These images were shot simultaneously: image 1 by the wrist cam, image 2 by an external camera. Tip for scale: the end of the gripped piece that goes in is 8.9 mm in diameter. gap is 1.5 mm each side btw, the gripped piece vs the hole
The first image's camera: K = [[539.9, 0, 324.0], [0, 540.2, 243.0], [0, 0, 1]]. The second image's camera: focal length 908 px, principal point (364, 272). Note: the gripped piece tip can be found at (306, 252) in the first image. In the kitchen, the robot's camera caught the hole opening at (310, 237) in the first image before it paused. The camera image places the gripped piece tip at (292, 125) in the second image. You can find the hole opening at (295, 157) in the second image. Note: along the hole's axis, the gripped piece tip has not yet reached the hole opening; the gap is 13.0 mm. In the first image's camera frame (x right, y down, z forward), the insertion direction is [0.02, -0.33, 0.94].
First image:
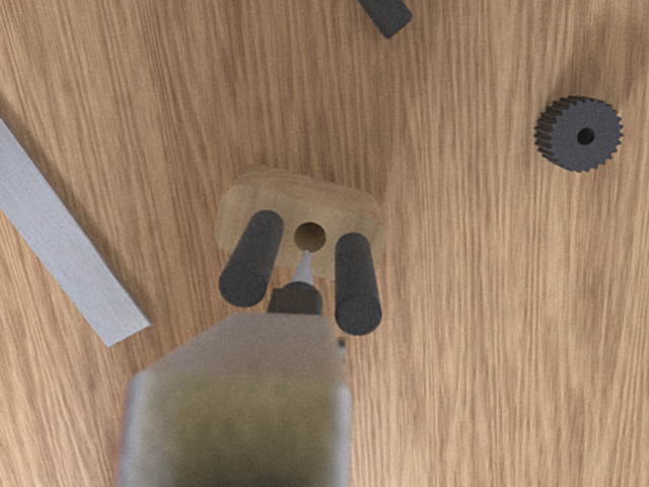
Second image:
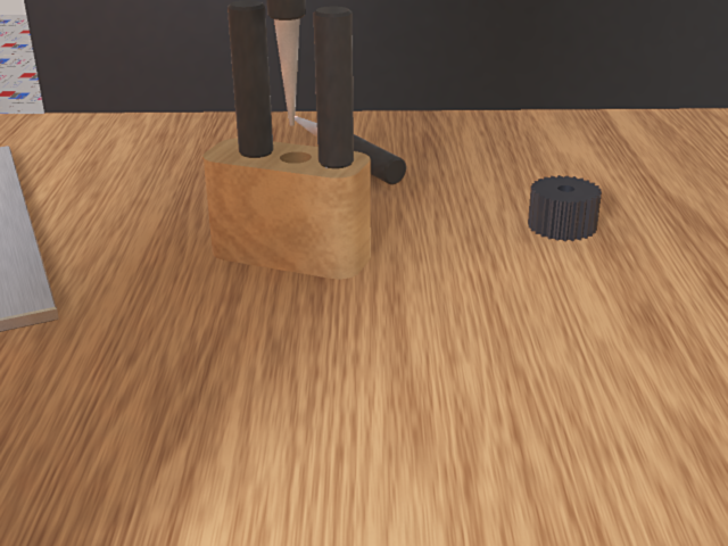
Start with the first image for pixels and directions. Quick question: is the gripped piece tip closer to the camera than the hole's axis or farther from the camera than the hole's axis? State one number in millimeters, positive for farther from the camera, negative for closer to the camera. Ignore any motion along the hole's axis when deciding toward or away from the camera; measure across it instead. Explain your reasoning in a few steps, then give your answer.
The first image: leading end at (306, 252), hole at (310, 237)
The second image: leading end at (292, 125), hole at (295, 157)
Let g be the gap along the axis, d the offset away from the first image's camera, and s the offset to the right in the first image
s ≈ -0.4 mm
In the first image it looks 5.3 mm out along the axis: 0.32 g + 0.95 d = 5.3
In the second image it looks 11.8 mm out along the axis: 0.93 g - 0.34 d - 0.11 s = 11.8
Solving: g = 13.1 mm, d = 1.2 mm
So: 1.2
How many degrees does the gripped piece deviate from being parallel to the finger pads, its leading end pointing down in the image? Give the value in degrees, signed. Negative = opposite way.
0
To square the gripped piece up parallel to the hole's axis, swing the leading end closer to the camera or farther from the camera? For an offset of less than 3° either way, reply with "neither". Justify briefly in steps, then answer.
If it were straight, the gripped piece would be seen about 20° from end-on
It's seen about 20° from end-on
Its tail end leans 20 - 20 = 0°
So: neither
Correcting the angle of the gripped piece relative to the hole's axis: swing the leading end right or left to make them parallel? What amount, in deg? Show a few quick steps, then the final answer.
Leading end at (306, 252)
20 mm back along its center line: (303, 275)
If it were straight, that would be at (303, 274)
The difference has a component of 0.0 px right
At about 3.24 px/mm, that's 0.0 / 3.24 = 0.0 mm
Its tail end leans asin(0.0 / 20) = 0° that way
So: 0°
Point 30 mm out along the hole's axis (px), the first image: (305, 267)
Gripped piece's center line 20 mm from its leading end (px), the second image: (289, 70)
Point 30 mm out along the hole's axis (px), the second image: (291, 78)
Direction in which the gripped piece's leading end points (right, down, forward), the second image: [0.01, 0.88, 0.48]
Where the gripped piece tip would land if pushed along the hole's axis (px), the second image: (293, 158)
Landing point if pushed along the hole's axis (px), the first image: (308, 240)
